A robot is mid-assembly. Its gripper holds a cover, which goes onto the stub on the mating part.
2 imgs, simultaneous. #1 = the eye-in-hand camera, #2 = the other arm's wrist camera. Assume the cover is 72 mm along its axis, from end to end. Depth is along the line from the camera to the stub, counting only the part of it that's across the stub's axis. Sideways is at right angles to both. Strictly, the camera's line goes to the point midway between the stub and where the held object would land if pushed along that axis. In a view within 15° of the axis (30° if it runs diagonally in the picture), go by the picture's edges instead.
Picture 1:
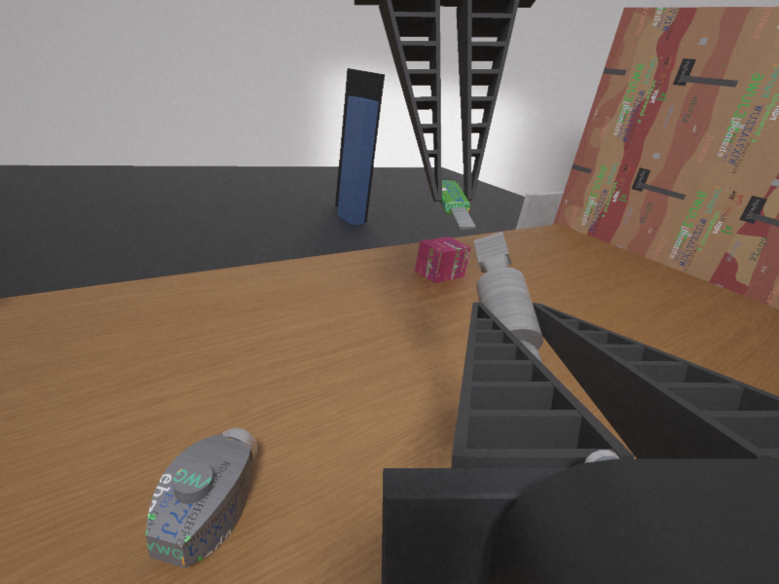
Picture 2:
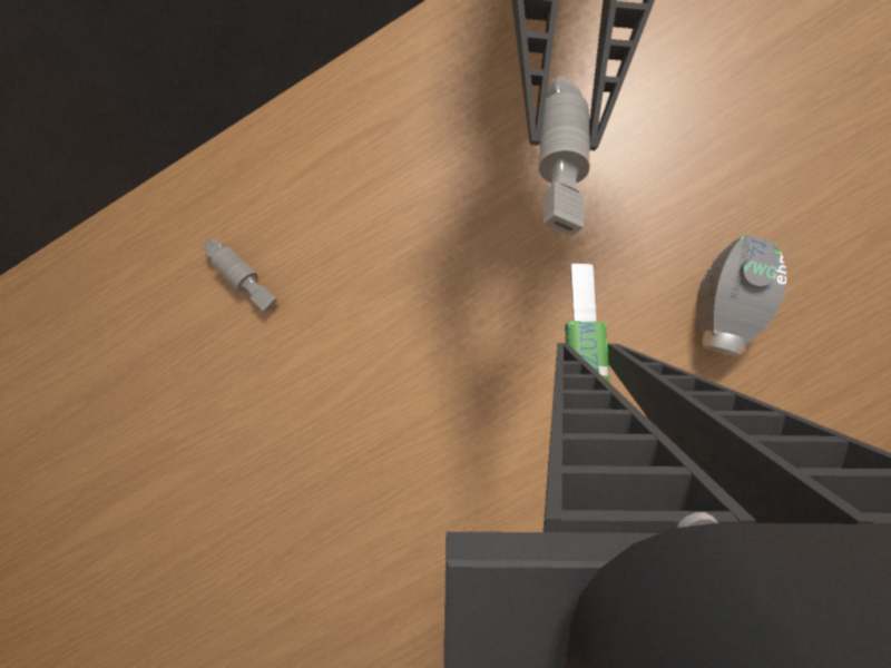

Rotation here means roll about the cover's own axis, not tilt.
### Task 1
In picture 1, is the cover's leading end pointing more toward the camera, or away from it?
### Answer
away
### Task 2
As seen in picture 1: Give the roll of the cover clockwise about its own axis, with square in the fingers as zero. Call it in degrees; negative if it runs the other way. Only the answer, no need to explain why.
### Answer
-24.9
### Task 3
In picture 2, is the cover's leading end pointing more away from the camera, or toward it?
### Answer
toward
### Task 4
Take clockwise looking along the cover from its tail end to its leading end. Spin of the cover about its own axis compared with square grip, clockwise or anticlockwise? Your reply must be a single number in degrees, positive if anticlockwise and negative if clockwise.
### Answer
+24.9
